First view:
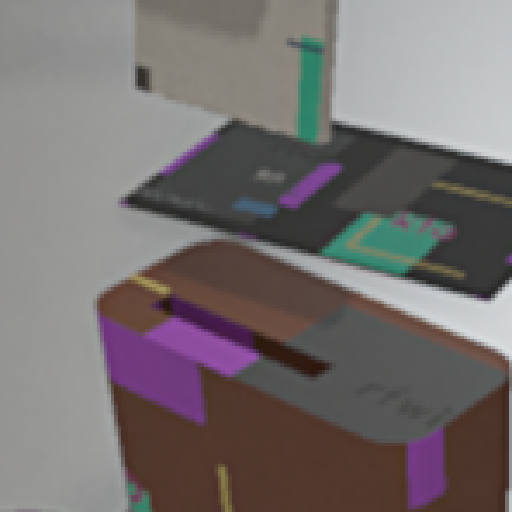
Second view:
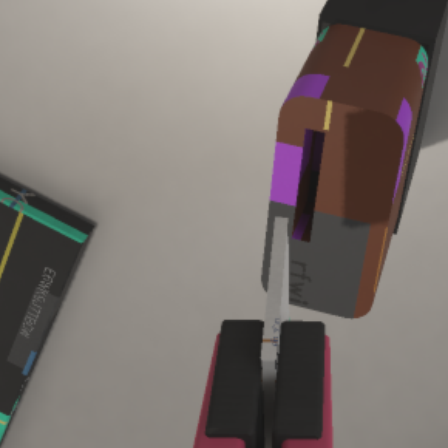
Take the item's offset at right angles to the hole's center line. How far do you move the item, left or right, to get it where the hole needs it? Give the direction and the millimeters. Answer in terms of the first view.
1.4 mm left
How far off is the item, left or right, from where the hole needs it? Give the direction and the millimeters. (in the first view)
1.4 mm right
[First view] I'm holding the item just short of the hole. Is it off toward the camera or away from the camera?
It's off away from the camera.
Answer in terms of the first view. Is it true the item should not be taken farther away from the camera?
Yes
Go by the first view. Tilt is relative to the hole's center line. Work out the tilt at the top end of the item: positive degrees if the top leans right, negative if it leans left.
+7.7°
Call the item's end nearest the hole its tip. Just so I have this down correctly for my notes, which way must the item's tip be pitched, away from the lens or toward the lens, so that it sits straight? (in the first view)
Away
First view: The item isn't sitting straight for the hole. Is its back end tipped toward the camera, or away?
Away
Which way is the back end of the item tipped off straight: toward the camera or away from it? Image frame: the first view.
The back end is tipped away from the camera.
